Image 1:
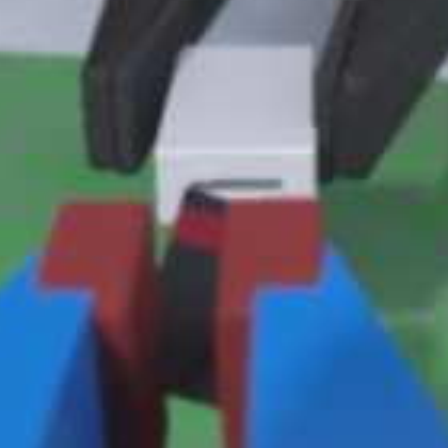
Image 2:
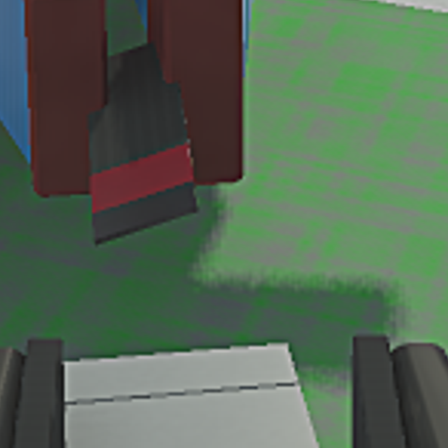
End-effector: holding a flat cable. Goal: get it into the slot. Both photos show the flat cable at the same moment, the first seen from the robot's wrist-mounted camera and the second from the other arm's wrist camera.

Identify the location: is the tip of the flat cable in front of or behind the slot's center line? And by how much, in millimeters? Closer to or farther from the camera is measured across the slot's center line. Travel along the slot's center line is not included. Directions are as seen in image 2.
In front, 5 mm
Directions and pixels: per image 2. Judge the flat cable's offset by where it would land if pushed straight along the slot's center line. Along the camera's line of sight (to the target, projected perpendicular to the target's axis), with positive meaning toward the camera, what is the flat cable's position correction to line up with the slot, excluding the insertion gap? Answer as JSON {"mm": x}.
{"mm": -5}
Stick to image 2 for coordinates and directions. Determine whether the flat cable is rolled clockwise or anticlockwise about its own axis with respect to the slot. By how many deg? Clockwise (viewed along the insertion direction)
Clockwise, 18 degrees
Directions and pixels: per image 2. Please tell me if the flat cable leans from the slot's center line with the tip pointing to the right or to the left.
Left
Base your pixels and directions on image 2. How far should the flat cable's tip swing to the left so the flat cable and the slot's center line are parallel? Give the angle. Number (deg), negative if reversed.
-3
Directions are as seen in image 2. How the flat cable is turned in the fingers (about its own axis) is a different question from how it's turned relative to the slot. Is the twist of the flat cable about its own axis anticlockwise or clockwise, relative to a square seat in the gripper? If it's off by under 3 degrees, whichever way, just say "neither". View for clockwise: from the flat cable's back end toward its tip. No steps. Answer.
Clockwise
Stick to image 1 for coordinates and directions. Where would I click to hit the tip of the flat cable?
(229, 201)
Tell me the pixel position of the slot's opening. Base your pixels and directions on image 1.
(236, 187)
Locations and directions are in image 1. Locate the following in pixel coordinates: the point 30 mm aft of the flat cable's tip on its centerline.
(187, 390)
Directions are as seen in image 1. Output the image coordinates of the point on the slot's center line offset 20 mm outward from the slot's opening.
(228, 283)
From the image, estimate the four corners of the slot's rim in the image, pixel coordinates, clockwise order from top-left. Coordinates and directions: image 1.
(191, 183), (280, 181), (281, 192), (192, 193)
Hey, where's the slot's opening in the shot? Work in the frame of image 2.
(172, 400)
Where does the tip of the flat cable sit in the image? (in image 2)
(146, 225)
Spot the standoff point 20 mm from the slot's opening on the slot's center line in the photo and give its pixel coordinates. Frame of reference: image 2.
(142, 252)
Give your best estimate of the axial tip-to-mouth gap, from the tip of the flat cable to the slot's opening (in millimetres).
15 mm
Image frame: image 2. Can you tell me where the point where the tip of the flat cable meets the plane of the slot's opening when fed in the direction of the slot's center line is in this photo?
(169, 334)
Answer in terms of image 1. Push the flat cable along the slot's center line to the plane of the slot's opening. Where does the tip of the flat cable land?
(236, 138)
